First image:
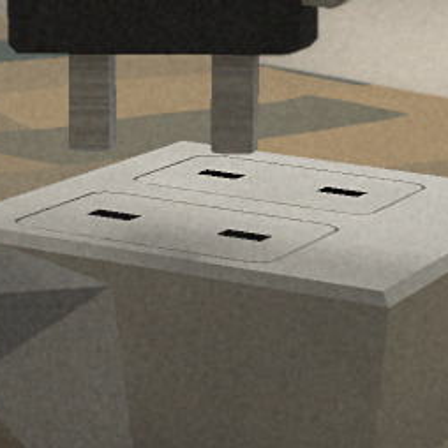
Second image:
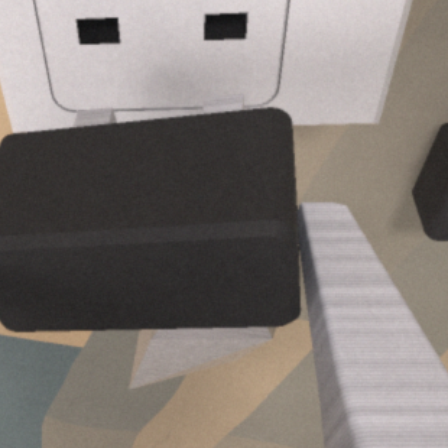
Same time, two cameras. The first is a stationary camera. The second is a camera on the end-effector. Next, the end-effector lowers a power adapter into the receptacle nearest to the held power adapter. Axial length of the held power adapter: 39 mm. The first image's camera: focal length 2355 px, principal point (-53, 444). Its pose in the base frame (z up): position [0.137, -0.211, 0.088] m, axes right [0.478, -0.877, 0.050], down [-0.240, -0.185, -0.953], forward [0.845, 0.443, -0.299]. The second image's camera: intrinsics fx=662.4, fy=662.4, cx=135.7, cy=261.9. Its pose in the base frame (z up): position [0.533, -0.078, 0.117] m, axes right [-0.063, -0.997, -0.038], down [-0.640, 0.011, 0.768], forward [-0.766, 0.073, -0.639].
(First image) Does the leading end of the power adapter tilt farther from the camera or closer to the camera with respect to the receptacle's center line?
closer

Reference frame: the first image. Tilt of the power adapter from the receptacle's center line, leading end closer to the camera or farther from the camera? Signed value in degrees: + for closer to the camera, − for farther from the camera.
4

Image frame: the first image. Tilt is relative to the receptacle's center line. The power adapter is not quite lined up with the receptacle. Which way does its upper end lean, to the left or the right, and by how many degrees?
To the left, 4°

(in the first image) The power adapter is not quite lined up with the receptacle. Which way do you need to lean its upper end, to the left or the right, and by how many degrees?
To the right, 4°
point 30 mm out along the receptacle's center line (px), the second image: (158, 142)
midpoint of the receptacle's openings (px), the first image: (178, 225)
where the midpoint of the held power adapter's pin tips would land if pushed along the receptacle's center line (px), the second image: (161, 67)
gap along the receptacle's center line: 12.5 mm
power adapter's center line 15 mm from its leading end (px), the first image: (163, 51)
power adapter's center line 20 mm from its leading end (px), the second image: (145, 190)
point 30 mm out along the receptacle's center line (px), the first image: (193, 30)
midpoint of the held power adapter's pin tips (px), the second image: (160, 110)
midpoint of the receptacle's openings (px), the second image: (161, 29)

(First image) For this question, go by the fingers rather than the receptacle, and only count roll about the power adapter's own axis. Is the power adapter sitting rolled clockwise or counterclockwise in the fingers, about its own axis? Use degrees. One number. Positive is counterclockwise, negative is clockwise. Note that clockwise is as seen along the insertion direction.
13
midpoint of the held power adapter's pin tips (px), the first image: (162, 151)
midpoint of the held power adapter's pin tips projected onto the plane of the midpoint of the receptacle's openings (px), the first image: (156, 232)

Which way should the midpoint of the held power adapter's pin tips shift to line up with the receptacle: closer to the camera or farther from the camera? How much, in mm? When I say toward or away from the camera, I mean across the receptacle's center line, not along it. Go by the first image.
7.0 mm farther
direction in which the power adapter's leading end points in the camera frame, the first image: [0.02, 0.97, 0.23]

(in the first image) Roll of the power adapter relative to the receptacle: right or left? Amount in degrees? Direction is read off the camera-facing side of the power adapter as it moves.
9 deg right

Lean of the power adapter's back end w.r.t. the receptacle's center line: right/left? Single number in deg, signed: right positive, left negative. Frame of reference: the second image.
-5

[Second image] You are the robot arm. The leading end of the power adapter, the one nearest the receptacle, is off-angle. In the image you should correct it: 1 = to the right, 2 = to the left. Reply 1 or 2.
2
